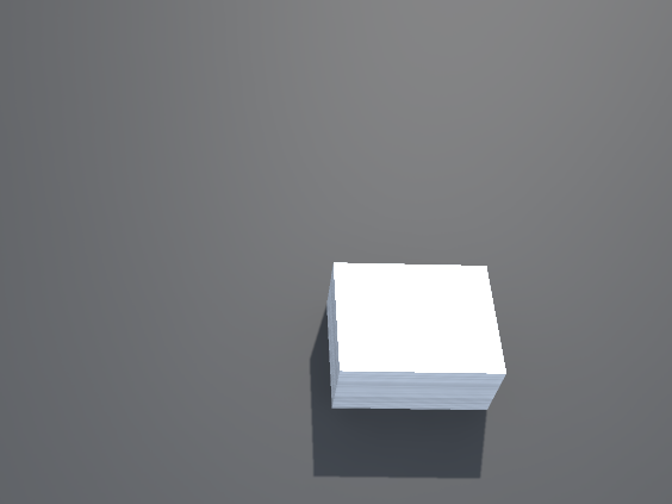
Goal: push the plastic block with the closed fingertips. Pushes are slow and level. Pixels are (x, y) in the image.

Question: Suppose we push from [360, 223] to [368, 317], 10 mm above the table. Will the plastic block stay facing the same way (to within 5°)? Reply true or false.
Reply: false
